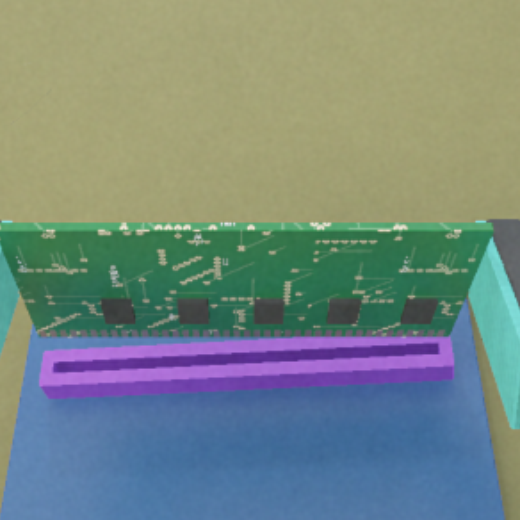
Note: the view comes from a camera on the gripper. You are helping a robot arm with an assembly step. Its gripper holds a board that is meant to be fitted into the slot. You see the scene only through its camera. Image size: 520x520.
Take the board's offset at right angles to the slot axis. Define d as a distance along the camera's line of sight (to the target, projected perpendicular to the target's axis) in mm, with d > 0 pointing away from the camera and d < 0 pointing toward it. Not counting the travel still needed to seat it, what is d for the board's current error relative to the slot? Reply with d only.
-2.0

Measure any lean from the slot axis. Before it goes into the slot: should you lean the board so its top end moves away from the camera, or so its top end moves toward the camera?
away

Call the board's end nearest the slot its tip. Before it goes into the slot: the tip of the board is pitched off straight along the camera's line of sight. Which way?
Away from the lens

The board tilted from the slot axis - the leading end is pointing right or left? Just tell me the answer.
left
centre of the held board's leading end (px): (243, 334)
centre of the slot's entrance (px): (242, 358)
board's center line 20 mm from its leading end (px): (243, 293)
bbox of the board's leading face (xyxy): [48, 330, 439, 338]
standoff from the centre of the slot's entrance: 14.4 mm
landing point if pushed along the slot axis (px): (252, 364)
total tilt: 9 degrees
